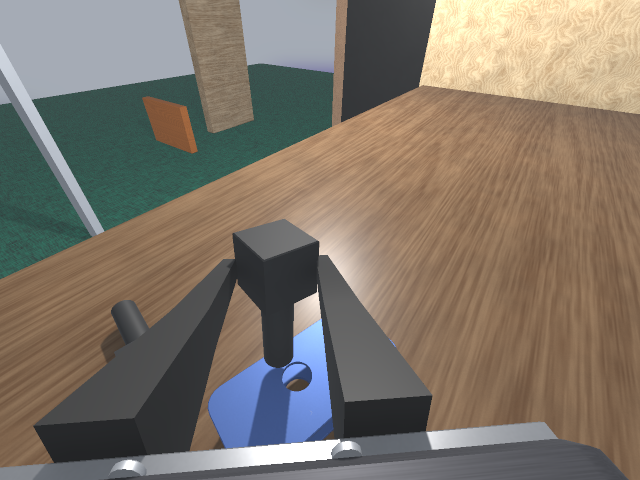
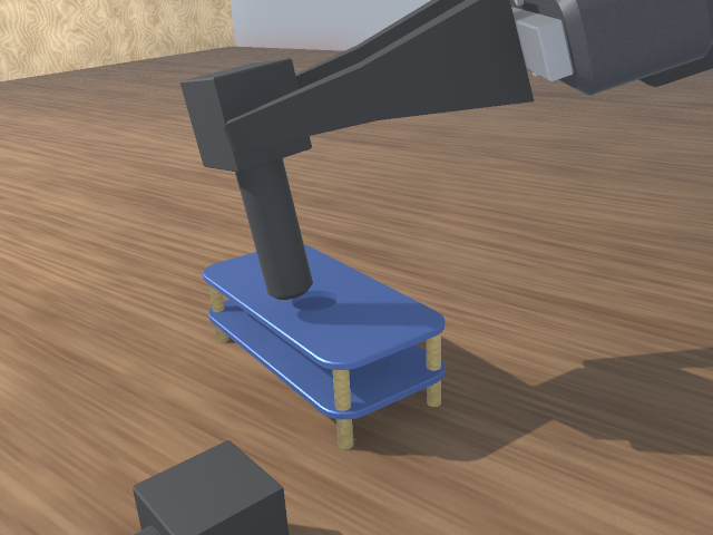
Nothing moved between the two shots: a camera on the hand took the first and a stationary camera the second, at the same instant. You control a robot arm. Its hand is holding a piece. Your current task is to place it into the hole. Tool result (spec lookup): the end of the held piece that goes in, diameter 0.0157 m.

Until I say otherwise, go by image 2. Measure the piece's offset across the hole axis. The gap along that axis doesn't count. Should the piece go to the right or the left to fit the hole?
It should go to the right.
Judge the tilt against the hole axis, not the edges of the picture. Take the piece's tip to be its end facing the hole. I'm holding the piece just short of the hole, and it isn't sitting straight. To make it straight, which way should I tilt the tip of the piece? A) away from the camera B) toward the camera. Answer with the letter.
A
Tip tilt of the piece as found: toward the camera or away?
As found, the tip is tilted 4° toward the camera.
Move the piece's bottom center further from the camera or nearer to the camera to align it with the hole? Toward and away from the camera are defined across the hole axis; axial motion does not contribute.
further
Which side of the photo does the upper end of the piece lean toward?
The left.
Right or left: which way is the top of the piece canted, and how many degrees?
Left, 9 degrees
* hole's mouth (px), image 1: (297, 375)
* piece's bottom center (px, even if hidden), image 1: (278, 357)
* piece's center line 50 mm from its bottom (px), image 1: (276, 283)
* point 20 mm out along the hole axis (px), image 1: (295, 356)
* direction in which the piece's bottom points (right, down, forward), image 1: [-0.05, 0.87, 0.49]
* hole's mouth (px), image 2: (314, 300)
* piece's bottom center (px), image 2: (291, 292)
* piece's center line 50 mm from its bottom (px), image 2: (254, 148)
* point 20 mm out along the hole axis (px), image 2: (310, 247)
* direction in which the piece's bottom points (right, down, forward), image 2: [0.20, 0.92, 0.34]
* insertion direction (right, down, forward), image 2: [0.05, 0.92, 0.39]
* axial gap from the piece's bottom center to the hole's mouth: 0.0077 m
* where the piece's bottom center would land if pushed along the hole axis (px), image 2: (293, 313)
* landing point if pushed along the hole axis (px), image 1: (279, 365)
